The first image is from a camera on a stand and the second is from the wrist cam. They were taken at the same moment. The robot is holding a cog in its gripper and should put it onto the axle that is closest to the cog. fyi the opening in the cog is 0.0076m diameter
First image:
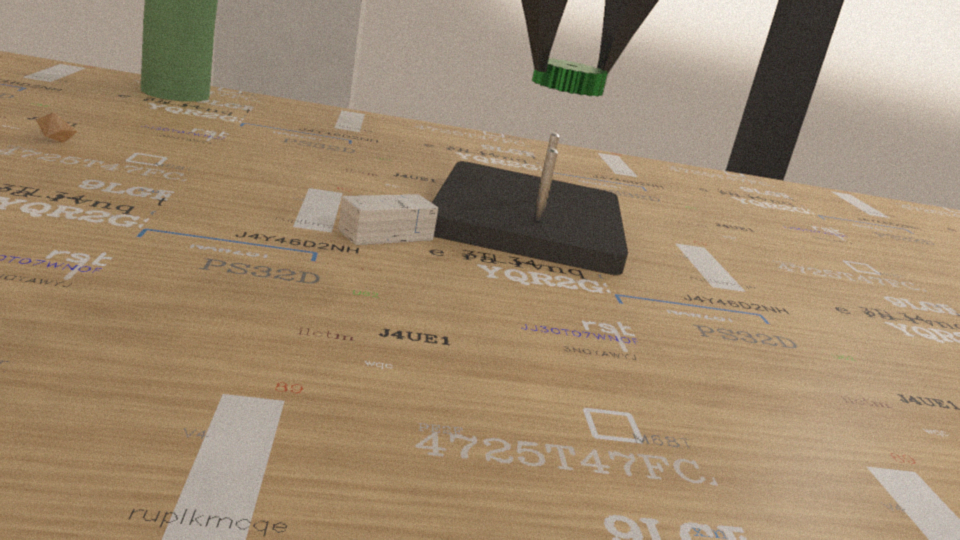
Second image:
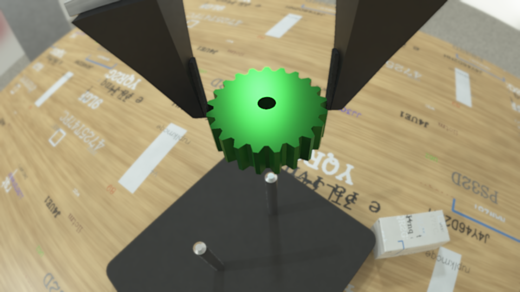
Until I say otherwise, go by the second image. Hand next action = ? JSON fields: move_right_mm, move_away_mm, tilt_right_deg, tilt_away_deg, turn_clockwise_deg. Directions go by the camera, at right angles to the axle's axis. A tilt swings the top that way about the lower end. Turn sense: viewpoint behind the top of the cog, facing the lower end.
{"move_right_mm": 0.0, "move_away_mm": 0.0, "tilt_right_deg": 0, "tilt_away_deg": 0, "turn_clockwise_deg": 0}
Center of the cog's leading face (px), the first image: [567, 87]
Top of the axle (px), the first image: [553, 149]
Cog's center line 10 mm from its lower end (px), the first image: [570, 72]
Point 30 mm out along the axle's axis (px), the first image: [563, 105]
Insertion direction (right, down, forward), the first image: [-0.18, 0.91, 0.37]
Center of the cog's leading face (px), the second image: [268, 126]
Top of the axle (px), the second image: [270, 175]
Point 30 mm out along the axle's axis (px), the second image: [269, 143]
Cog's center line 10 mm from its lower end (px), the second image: [267, 110]
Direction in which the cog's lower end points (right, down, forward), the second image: [0.06, 0.60, 0.80]
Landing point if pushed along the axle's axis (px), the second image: [270, 175]
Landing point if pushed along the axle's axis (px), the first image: [553, 149]
